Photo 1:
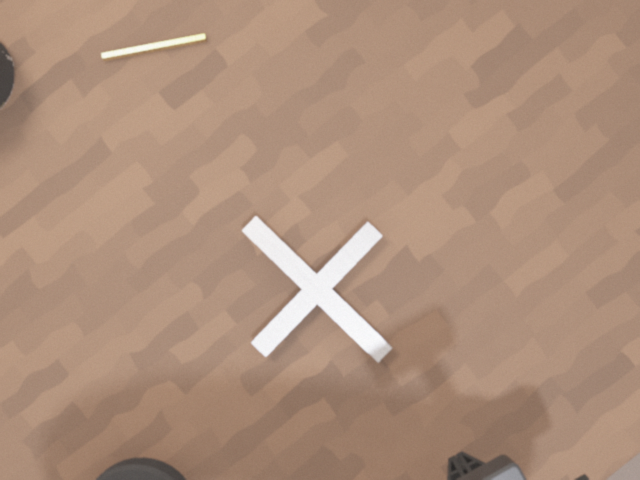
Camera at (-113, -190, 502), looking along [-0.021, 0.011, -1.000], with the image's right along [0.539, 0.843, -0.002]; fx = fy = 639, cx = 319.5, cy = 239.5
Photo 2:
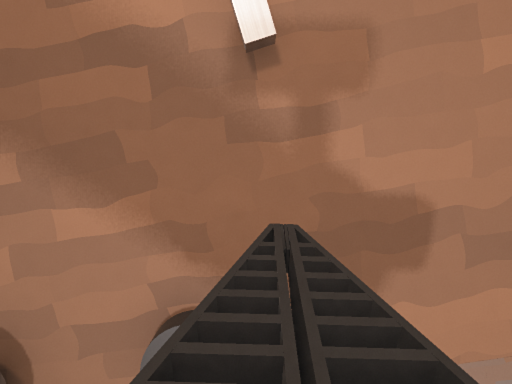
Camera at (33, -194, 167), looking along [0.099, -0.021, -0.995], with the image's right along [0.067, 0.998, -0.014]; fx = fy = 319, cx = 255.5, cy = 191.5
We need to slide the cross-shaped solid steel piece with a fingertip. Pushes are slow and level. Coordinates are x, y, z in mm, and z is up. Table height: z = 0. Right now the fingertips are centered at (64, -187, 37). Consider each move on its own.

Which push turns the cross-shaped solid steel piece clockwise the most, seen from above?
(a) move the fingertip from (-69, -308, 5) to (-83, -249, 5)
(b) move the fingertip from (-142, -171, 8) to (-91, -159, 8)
(b)

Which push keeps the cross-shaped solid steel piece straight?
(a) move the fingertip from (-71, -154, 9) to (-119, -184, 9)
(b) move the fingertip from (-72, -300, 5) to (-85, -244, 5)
(b)
